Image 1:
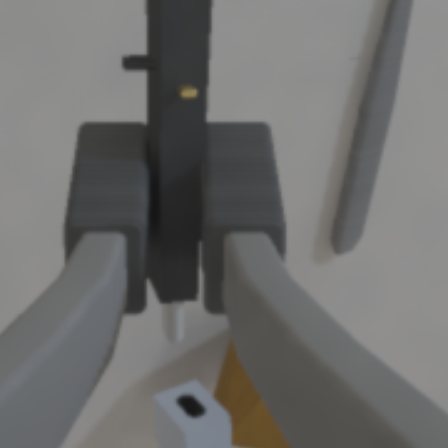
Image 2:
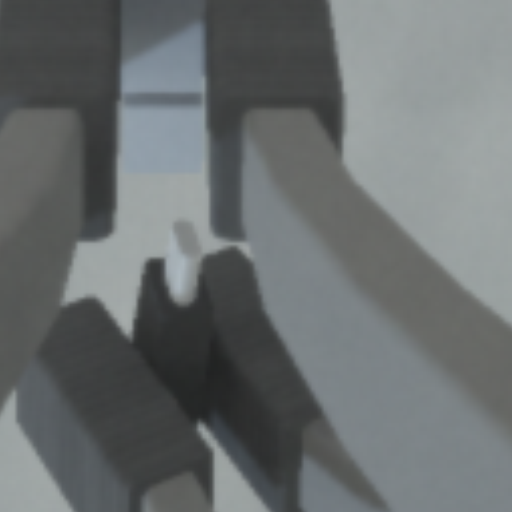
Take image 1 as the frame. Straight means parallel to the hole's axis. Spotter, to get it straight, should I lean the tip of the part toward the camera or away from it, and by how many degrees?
Away from the camera, 5°
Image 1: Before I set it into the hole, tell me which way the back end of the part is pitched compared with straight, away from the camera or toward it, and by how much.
Away from the camera by 5°
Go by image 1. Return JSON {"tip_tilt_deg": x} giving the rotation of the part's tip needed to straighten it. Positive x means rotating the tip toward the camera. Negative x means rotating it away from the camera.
{"tip_tilt_deg": -5}
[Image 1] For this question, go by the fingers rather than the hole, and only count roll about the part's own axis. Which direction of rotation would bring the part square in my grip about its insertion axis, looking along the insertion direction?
Clockwise
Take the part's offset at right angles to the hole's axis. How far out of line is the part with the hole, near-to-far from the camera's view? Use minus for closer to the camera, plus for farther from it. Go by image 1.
-1 mm
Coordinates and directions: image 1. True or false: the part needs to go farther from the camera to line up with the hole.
True
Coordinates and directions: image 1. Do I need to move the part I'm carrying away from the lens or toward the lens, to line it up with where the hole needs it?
I need to move it away from the lens.
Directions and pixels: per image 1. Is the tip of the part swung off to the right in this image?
No.
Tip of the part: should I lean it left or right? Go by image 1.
Right.
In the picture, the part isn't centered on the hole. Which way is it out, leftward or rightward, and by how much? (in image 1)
Leftward, 2 mm
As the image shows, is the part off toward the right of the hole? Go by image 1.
No
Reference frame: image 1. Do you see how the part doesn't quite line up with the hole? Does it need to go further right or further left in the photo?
It needs to go further right.
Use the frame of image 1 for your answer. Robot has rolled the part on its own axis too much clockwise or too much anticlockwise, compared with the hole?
clockwise
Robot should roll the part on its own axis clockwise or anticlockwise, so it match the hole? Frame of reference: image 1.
anticlockwise
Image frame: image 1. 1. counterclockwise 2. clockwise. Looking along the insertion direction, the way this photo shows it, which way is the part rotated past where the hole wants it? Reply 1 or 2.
2
